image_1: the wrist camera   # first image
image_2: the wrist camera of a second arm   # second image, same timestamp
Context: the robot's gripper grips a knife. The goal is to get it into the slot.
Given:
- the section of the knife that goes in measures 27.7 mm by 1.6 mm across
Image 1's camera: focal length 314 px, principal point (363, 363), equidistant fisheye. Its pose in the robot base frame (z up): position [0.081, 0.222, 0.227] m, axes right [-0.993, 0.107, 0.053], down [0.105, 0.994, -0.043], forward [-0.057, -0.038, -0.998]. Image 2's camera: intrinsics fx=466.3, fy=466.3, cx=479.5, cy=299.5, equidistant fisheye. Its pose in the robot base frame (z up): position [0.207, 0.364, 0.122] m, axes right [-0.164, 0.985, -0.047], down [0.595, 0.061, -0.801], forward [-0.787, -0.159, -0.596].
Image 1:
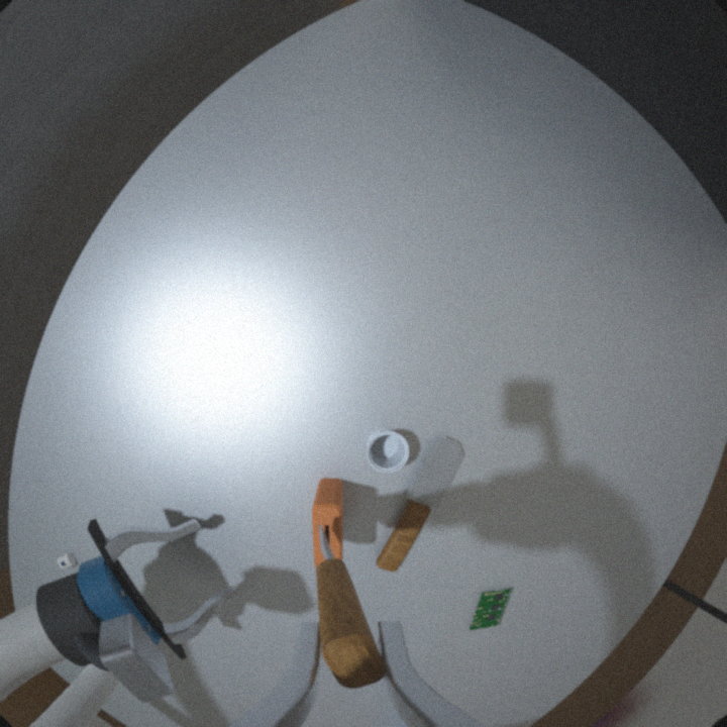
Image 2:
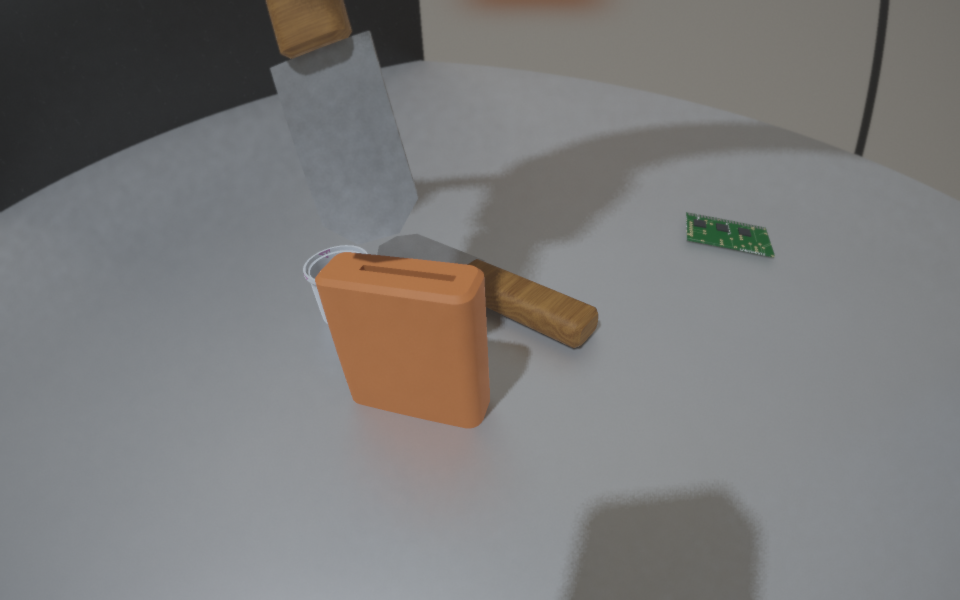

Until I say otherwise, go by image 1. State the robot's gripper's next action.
Swing the knife's tail end 5° left and 14° away from the camera, pivoting on its tip. Roll it 19° clockwise, as seen from its tail end. Move the knife 7 mm away from the camera. Then push it straight in.
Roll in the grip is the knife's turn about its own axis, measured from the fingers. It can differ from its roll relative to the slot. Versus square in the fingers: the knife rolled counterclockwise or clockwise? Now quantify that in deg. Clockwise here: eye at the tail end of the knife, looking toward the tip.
Counterclockwise, 19°
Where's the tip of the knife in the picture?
(327, 542)
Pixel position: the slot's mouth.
(327, 544)
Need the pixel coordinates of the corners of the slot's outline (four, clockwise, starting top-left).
(324, 524), (329, 525), (330, 563), (325, 563)
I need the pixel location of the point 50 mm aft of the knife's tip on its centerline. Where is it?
(334, 573)
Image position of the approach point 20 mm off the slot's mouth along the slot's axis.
(325, 562)
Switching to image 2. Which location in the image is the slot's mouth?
(405, 272)
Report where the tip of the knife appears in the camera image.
(378, 238)
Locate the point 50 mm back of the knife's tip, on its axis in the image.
(322, 62)
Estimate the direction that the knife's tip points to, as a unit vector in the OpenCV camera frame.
[0.24, 0.87, 0.44]
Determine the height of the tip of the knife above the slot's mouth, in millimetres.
10 mm
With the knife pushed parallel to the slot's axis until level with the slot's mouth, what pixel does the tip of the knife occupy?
(384, 268)
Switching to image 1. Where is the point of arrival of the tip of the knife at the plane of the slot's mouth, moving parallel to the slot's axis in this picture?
(328, 535)
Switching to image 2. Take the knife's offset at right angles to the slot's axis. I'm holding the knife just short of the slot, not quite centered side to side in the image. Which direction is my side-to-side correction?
Rightward.
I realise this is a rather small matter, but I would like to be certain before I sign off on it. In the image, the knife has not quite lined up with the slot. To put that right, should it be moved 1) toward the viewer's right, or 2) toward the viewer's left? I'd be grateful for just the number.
1
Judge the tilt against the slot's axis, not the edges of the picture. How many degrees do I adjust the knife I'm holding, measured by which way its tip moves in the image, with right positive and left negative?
-9°
